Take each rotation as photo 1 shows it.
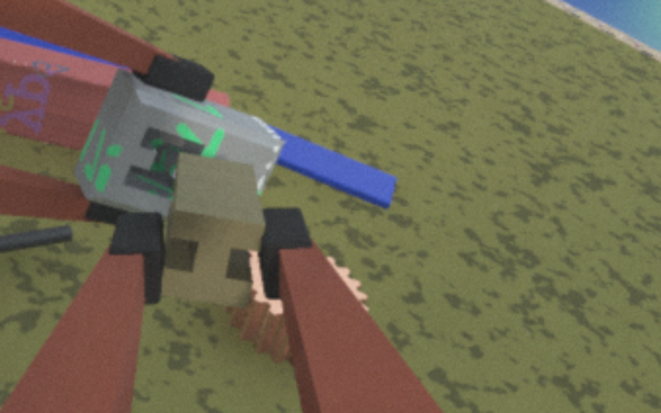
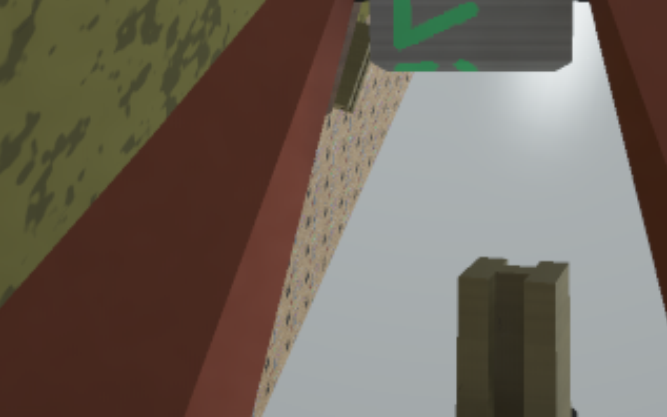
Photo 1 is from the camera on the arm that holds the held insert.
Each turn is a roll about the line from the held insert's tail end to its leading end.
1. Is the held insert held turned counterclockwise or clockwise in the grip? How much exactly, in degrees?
clockwise, 12.3 degrees

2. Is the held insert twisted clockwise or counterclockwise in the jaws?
clockwise
